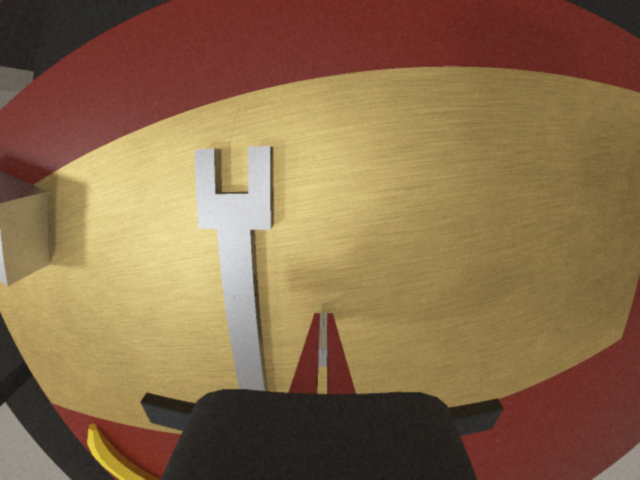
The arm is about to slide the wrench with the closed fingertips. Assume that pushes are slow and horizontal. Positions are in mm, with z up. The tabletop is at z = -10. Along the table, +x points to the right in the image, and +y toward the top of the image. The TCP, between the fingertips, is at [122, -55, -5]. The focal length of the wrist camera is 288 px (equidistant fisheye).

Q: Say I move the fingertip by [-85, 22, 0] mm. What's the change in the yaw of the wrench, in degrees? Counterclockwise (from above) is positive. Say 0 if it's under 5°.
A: 25

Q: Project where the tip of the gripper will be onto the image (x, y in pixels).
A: [160, 273]

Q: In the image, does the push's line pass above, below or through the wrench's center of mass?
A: Above it

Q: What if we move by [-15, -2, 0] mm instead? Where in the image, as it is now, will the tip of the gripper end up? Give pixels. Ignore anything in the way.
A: [293, 322]
